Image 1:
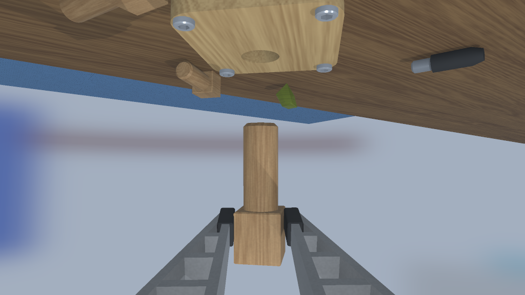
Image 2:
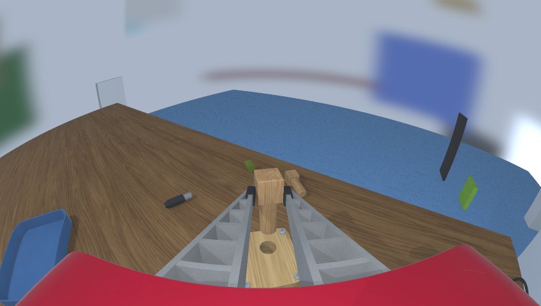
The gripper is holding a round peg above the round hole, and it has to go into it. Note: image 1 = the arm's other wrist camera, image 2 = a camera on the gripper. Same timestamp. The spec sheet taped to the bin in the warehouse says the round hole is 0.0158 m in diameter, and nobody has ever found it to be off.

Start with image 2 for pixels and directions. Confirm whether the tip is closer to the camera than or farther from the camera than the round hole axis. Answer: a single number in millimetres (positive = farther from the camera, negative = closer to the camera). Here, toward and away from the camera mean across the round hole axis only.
-0.7
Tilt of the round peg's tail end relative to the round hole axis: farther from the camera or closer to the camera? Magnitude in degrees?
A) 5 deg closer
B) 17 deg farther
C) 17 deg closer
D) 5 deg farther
D
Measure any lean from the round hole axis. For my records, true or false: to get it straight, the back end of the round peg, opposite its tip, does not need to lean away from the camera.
True
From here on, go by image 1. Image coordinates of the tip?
(260, 123)
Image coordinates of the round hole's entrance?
(260, 56)
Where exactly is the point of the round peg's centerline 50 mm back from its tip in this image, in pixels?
(260, 246)
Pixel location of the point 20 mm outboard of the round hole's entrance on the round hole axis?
(260, 104)
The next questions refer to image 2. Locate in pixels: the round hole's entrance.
(268, 247)
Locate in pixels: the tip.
(268, 229)
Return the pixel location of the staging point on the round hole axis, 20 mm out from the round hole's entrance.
(268, 234)
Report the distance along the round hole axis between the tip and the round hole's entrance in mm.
27.9 mm
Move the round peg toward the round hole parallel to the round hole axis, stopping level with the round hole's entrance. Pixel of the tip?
(267, 247)
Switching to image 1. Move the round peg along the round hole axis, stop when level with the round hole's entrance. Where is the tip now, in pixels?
(260, 56)
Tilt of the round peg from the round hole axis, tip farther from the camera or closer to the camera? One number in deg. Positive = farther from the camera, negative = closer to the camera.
-5
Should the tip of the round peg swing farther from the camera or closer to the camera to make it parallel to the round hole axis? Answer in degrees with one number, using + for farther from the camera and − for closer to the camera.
5
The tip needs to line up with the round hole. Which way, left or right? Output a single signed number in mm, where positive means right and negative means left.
-0.1
